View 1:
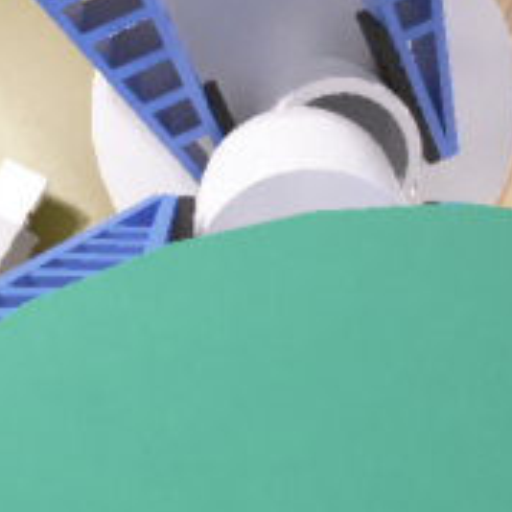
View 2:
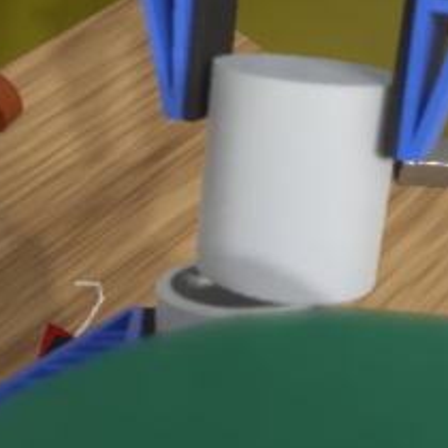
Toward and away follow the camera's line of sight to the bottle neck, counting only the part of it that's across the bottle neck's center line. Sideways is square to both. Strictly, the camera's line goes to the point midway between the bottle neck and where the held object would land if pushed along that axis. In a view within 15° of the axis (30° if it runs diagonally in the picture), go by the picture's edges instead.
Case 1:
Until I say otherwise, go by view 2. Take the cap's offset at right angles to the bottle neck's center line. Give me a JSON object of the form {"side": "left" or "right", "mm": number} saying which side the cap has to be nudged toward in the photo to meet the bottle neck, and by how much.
{"side": "left", "mm": 7.0}

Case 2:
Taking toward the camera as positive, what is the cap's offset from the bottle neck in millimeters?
-3.3 mm

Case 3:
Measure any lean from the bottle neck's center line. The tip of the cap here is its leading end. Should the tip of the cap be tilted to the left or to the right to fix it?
The tip should be tilted to the right.
